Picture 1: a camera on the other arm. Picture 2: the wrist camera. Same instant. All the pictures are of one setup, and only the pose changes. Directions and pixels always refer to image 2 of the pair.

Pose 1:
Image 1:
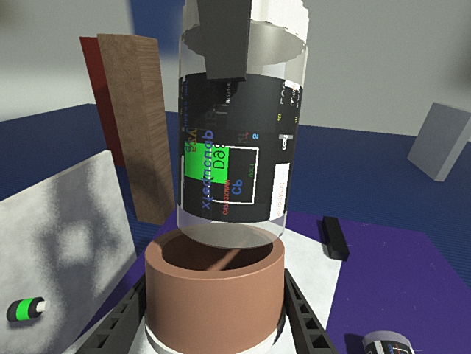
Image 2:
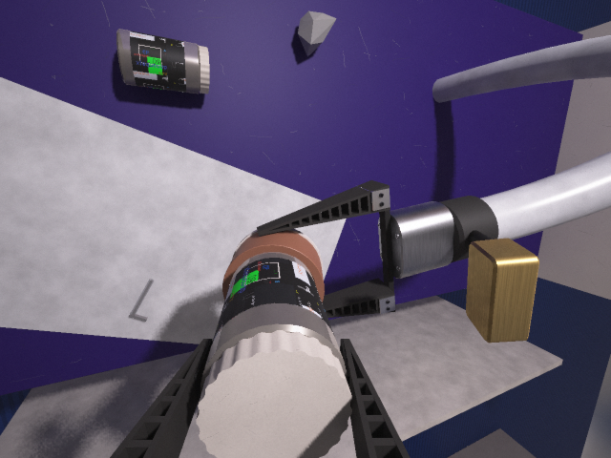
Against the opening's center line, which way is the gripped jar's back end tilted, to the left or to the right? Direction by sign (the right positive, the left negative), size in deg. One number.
+6

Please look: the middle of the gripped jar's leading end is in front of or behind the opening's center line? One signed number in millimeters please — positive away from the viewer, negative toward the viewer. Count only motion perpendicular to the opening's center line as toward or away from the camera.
-9.4
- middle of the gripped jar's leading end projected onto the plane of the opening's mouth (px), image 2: (274, 281)

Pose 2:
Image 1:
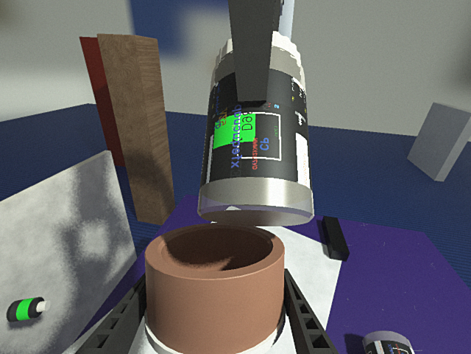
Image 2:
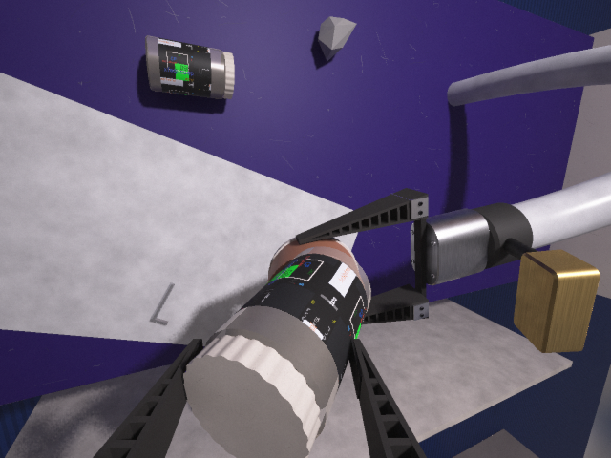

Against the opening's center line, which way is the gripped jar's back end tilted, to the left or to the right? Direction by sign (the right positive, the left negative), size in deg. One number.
-24

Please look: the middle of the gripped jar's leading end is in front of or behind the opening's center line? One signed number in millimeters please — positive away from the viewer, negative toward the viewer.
-22.9
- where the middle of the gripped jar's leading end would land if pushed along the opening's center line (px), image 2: (326, 274)
